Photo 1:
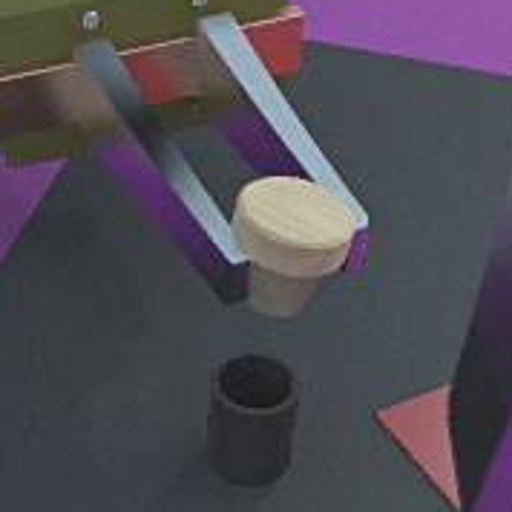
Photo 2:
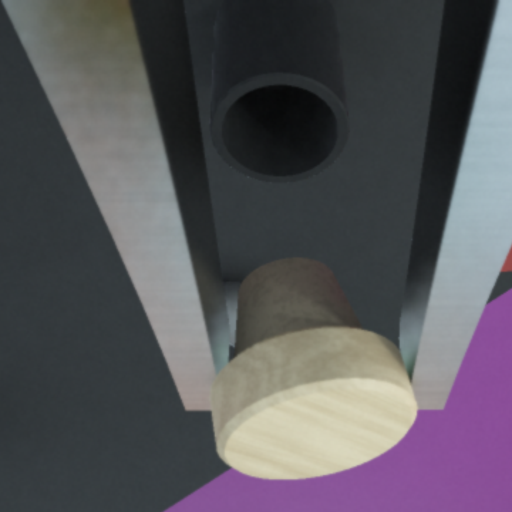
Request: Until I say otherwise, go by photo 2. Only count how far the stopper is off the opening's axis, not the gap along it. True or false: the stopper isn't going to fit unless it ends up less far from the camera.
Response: True
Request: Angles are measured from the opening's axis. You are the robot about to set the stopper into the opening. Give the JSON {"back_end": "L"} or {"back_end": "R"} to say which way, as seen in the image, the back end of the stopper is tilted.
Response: {"back_end": "R"}
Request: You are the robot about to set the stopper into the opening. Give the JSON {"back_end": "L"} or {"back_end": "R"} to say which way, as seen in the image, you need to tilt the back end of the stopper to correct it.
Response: {"back_end": "L"}
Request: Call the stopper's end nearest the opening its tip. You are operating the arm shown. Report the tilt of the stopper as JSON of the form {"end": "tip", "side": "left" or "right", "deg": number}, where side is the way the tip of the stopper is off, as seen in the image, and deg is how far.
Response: {"end": "tip", "side": "left", "deg": 8}
